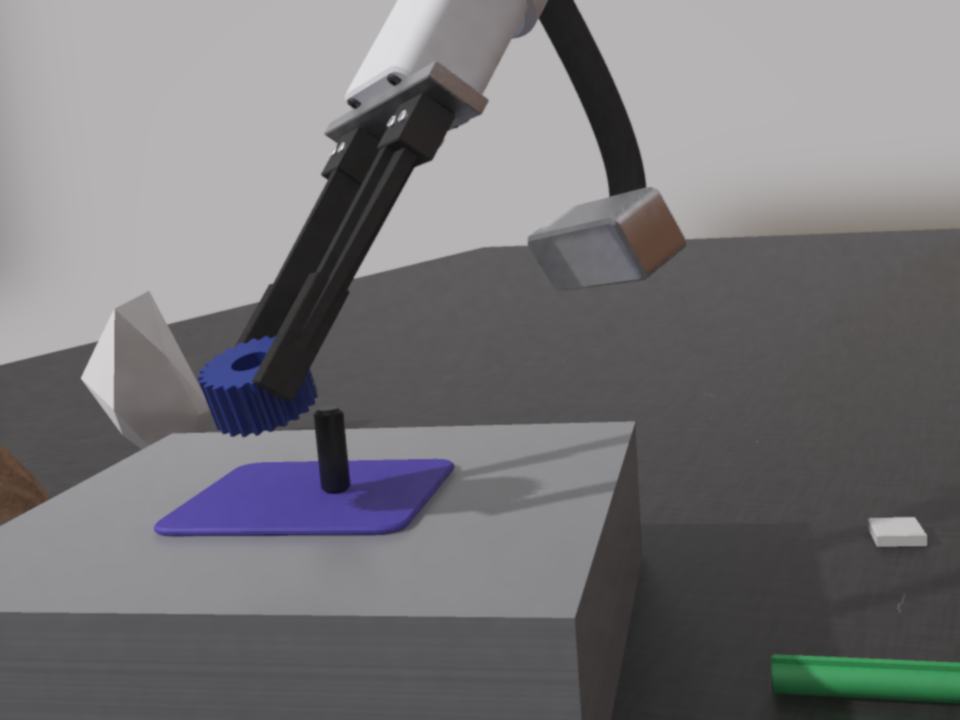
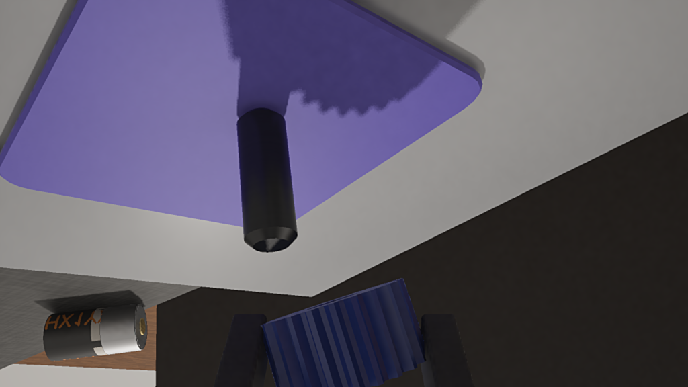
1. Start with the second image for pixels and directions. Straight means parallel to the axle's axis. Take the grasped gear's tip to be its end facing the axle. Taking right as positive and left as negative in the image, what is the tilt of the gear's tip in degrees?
-11°
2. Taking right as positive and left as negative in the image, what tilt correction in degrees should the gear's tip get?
11°
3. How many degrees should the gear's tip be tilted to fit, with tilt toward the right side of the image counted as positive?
11°
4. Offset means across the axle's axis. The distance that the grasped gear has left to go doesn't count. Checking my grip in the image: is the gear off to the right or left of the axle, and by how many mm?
Right, 10.7 mm
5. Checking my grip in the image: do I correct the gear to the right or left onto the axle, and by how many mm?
Left, 10.7 mm
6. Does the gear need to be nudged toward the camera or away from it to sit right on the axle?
Toward it
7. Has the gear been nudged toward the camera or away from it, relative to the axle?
Away from it
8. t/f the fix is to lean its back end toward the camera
true
